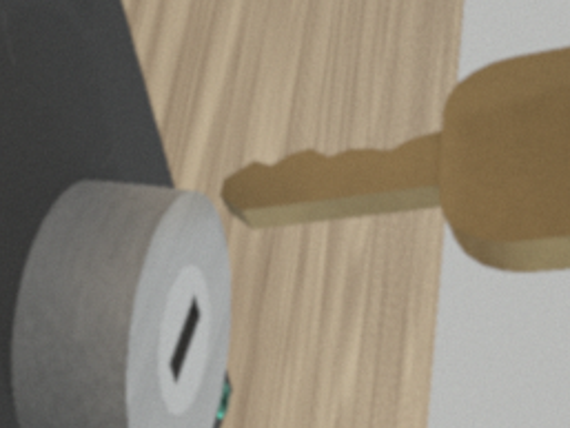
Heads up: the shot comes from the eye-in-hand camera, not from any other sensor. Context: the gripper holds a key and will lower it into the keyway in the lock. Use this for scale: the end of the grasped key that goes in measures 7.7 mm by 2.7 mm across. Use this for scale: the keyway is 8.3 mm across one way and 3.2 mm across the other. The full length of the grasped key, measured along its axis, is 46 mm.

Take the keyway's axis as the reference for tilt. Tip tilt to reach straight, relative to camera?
7° toward the camera.

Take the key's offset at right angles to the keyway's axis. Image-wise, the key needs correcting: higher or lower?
Lower

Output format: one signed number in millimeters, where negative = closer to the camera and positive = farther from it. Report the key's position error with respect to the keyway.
7.2

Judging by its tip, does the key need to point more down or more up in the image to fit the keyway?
up
